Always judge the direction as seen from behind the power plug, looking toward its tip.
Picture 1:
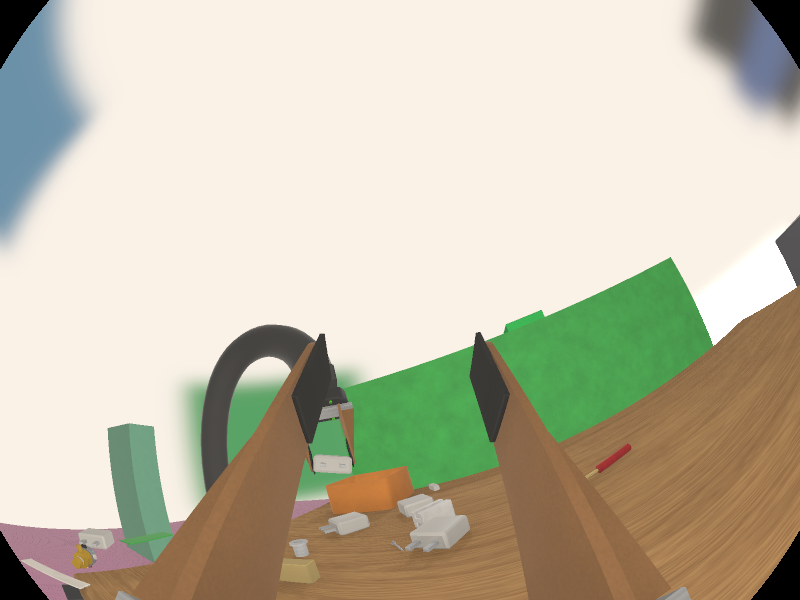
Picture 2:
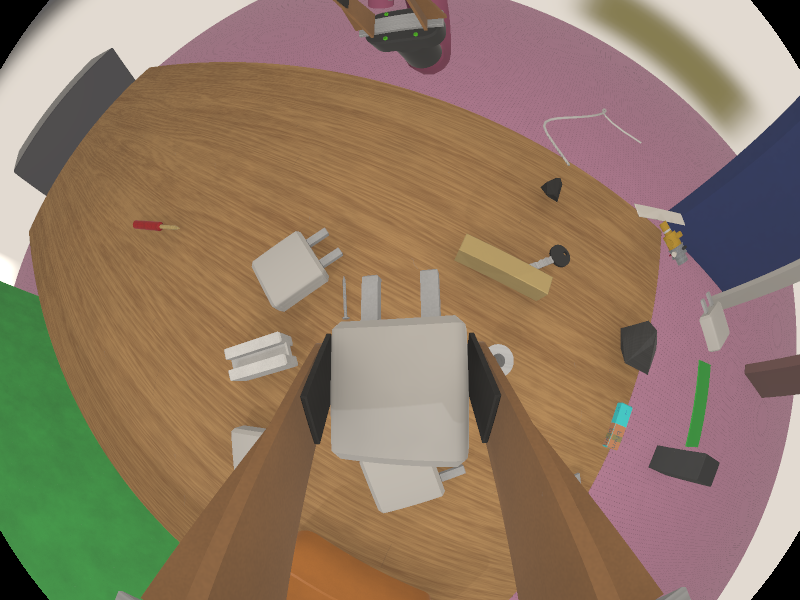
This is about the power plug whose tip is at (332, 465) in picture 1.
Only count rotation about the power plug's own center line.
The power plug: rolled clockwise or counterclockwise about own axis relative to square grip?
counterclockwise
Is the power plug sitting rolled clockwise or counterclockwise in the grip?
counterclockwise
